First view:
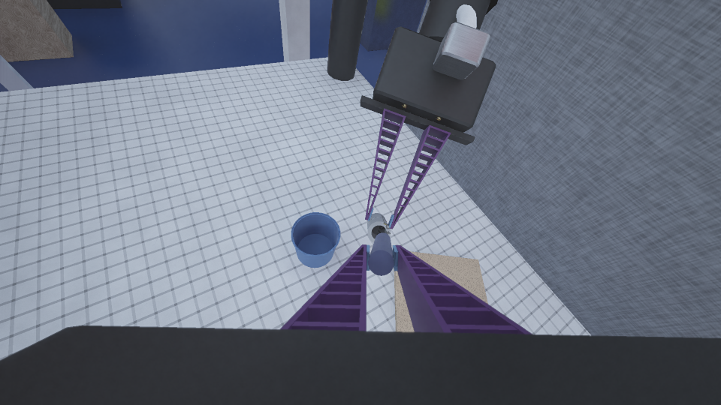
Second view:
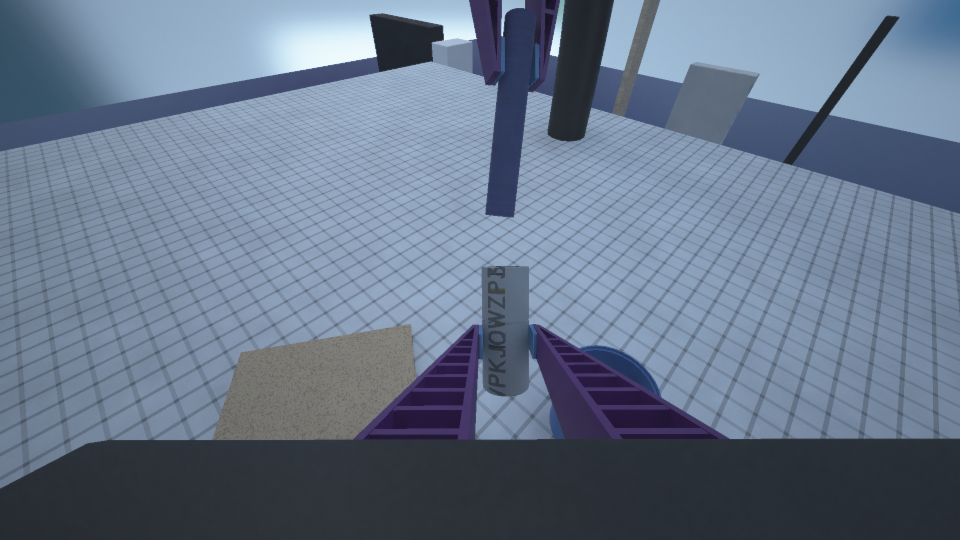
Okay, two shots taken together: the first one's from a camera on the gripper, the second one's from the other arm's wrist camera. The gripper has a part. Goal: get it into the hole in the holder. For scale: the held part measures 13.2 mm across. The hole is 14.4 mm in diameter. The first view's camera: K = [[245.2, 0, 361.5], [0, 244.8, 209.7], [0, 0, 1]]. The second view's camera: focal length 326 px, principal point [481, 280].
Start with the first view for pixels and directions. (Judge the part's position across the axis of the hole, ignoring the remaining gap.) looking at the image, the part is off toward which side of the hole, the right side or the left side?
the right side
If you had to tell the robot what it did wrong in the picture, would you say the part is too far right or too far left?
I'd say it's too far right.
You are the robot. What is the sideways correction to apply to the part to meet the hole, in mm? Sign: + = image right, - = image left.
-2.0 mm
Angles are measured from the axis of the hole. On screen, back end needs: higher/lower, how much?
Lower, 6°
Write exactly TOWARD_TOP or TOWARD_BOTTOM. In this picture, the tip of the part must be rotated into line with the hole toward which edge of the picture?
TOWARD_TOP
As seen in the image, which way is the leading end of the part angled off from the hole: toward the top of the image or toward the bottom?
bottom
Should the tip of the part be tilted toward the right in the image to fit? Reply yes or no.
no
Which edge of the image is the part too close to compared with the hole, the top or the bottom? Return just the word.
bottom
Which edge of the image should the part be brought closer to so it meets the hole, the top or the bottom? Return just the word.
top
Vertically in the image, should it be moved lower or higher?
Higher
